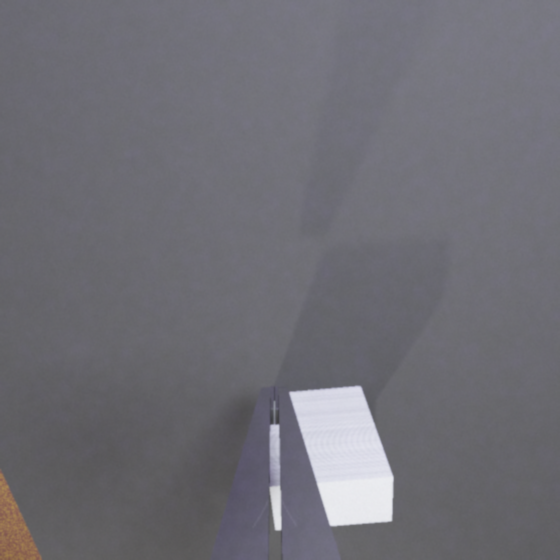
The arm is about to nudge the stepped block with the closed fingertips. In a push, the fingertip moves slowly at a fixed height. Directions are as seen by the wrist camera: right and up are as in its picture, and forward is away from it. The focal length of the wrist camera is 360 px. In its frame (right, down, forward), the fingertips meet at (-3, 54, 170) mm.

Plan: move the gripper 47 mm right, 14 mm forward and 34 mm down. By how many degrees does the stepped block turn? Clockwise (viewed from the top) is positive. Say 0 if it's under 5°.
15

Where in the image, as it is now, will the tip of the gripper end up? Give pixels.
(367, 451)

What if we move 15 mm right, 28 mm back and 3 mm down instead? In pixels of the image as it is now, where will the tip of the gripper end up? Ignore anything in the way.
(311, 423)
